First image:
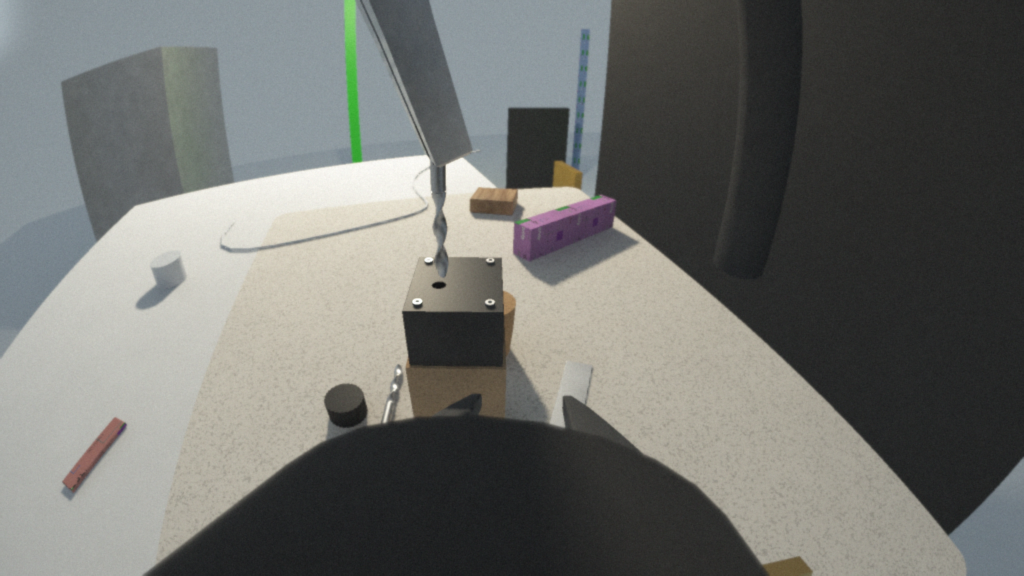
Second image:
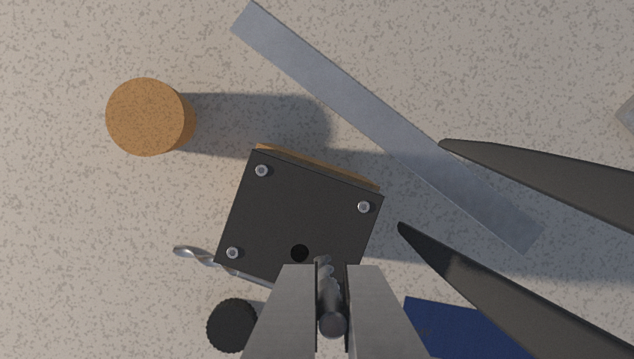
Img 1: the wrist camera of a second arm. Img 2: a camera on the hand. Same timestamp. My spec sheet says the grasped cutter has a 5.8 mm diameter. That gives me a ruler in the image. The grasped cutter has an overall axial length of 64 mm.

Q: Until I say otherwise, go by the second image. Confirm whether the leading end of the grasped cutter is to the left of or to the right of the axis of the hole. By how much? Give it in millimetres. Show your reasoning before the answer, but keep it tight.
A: Leading end at (322, 259), hole at (299, 253)
Gap along the axis ≈ 9.3 mm
Pushed straight in, it lands at (322, 253)
Its miss has a component of 22.2 px right
Scale that way ≈ 2.99 px/mm
Offset = 22.2 / 2.99 = 7.4 mm
Final answer: Right, 7.4 mm

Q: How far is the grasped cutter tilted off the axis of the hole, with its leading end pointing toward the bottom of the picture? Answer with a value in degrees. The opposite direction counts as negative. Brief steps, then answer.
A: Leading end at (322, 259)
50 mm back along its center line: (329, 306)
If it were straight, that would be at (326, 306)
The difference has a component of 0.0 px toward the top of the picture
At about 4.34 px/mm, that's 0.0 / 4.34 = 0.0 mm
Its back end leans asin(0.0 / 50) = 0° that way
Final answer: 0

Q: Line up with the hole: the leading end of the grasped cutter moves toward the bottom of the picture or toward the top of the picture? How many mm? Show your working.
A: Leading end at (322, 259), hole at (299, 253)
Gap along the axis ≈ 9.3 mm
Pushed straight in, it lands at (322, 253)
Its miss has a component of 0.2 px toward the bottom of the picture
Scale that way ≈ 2.96 px/mm
Offset = 0.2 / 2.96 = 0.1 mm
Final answer: Up, 0.1 mm
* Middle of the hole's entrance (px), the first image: (439, 285)
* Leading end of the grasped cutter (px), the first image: (441, 274)
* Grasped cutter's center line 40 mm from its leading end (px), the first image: (438, 178)
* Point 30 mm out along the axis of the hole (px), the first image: (435, 220)
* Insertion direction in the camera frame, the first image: [-0.03, 0.85, 0.52]
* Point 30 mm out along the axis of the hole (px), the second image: (297, 274)
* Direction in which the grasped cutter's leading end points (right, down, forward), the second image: [-0.01, -0.08, 1.00]
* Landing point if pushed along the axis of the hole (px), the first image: (443, 293)
